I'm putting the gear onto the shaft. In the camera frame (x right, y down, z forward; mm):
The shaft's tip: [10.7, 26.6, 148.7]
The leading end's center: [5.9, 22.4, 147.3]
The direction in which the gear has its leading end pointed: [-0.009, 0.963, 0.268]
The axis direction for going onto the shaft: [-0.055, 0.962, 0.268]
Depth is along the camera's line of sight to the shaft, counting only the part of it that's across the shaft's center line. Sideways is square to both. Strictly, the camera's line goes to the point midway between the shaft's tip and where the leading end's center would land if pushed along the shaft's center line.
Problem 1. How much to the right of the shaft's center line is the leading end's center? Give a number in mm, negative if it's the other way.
-5.0
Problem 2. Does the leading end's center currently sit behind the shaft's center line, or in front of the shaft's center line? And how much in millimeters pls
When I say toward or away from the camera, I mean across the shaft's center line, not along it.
in front, 0.7 mm
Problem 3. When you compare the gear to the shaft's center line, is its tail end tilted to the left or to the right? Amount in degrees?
left, 3°
